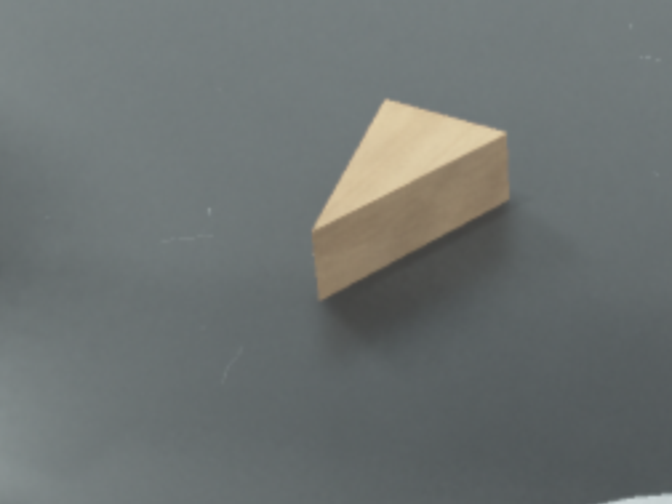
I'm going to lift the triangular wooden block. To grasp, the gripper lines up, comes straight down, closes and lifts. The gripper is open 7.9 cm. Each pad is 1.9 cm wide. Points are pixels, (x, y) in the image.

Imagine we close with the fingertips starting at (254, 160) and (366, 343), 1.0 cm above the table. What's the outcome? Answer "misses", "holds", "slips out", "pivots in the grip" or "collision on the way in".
holds
